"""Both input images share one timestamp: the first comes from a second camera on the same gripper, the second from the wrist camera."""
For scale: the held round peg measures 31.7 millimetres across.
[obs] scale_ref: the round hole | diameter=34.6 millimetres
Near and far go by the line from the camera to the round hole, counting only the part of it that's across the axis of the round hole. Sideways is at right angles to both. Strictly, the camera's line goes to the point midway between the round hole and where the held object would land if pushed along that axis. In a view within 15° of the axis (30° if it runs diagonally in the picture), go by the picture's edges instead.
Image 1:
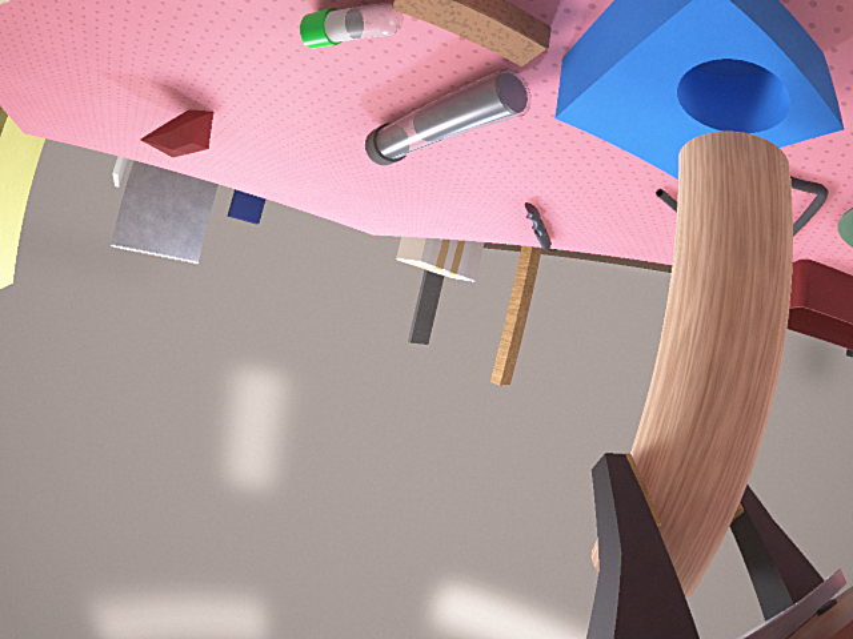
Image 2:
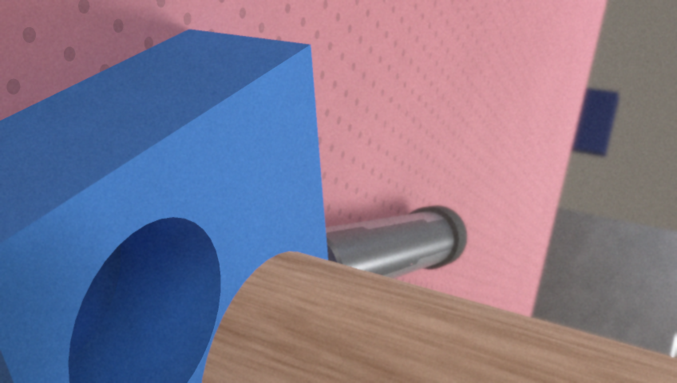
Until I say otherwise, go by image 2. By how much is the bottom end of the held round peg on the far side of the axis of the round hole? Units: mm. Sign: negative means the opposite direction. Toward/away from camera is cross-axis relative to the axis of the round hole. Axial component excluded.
1.0
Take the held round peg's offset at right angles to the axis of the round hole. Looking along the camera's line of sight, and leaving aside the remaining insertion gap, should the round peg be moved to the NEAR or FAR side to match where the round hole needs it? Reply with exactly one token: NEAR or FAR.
NEAR
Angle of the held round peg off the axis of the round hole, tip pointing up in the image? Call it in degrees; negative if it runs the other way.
0.4
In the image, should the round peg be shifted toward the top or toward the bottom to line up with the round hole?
Toward the bottom
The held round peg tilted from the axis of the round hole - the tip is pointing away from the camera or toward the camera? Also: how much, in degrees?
Away, 1.2 degrees
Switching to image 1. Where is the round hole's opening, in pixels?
[733, 100]
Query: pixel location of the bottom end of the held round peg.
[734, 164]
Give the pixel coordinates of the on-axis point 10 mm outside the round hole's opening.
[736, 129]
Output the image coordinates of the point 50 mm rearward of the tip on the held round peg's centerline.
[719, 359]
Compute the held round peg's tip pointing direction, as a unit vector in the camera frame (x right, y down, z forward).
[0.21, -0.98, -0.02]
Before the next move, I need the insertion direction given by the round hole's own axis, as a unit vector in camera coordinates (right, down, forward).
[0.23, -0.97, -0.04]
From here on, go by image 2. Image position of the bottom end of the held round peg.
[269, 355]
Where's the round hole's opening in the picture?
[154, 323]
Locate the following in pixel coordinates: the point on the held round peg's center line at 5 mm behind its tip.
[297, 365]
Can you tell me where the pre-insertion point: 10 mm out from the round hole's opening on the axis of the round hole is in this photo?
[204, 341]
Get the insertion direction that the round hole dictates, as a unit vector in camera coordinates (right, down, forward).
[-0.88, -0.20, 0.43]
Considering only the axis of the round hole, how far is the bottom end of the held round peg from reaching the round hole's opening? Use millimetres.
20.8 mm
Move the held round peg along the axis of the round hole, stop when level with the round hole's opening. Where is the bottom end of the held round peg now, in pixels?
[161, 316]
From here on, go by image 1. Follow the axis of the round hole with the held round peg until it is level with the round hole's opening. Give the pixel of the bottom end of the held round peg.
[730, 102]
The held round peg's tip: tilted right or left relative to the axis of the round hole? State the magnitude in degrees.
Left, 1.3 degrees
